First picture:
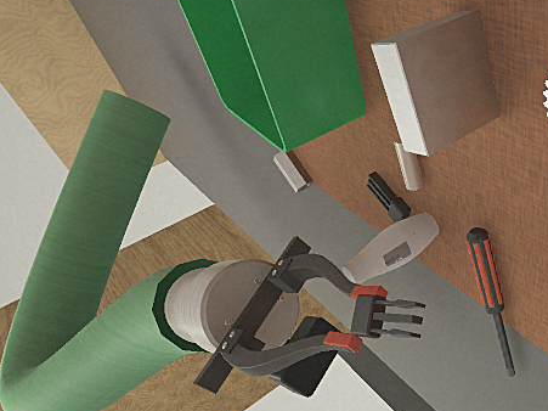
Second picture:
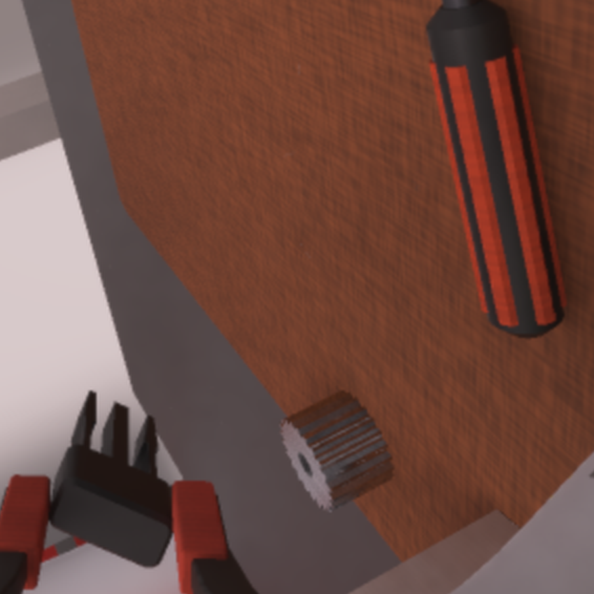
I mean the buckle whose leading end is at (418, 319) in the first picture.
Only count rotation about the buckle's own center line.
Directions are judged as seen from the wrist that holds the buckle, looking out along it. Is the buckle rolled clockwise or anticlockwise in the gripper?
Clockwise
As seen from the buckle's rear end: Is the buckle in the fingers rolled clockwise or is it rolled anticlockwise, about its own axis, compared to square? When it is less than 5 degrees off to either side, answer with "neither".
Clockwise
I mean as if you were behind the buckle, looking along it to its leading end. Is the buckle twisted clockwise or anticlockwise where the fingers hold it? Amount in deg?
Clockwise, 22 degrees
